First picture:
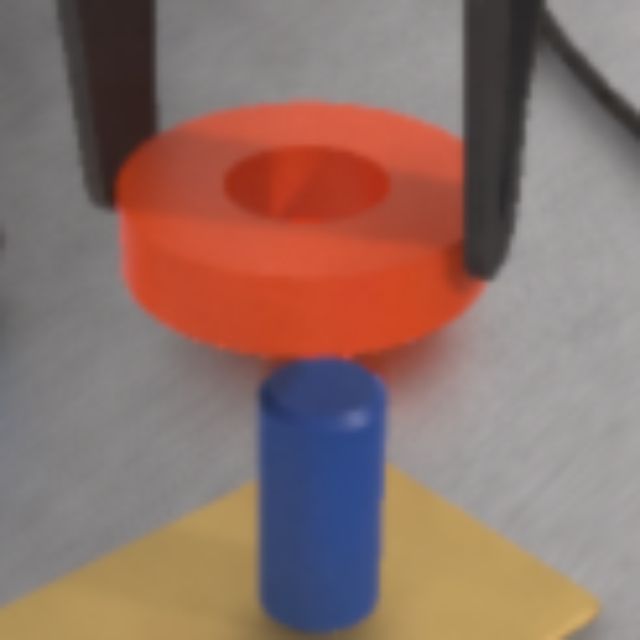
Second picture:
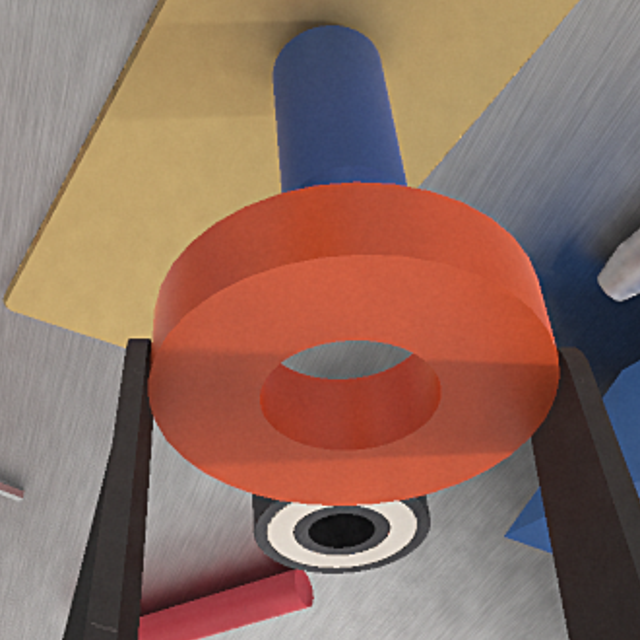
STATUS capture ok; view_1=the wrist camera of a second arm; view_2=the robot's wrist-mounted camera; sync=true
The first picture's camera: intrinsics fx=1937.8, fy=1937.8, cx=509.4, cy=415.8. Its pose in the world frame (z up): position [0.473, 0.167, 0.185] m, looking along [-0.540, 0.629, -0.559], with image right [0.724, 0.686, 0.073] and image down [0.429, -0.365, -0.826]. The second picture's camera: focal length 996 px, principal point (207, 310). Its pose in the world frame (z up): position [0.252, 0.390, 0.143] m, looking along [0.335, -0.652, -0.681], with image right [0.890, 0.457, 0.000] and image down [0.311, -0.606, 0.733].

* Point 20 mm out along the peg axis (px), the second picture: (363, 331)
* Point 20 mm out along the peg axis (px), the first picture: (326, 257)
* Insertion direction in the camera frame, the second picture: [0.00, -0.73, 0.68]
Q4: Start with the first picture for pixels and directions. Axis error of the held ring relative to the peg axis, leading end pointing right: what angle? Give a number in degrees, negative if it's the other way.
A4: +1.8
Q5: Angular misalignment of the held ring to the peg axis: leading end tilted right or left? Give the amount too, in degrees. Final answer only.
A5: Right, 1.8 degrees
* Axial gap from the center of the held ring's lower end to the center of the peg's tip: 19.0 mm
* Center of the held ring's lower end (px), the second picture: (343, 326)
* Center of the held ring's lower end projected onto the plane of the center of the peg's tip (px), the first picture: (306, 382)
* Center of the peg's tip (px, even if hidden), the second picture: (348, 223)
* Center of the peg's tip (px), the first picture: (323, 385)
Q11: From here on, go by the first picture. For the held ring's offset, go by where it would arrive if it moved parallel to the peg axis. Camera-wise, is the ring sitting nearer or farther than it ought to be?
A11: farther
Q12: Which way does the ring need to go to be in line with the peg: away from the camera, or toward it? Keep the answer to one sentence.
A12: It needs to go toward the camera.
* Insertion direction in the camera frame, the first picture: [-0.07, 0.83, 0.56]
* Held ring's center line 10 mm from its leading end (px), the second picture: (349, 389)
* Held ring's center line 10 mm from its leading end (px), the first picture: (307, 192)
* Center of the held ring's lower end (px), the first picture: (308, 260)
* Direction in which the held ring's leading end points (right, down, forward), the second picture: [0.03, -0.74, 0.67]
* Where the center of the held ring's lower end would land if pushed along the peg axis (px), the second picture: (330, 224)
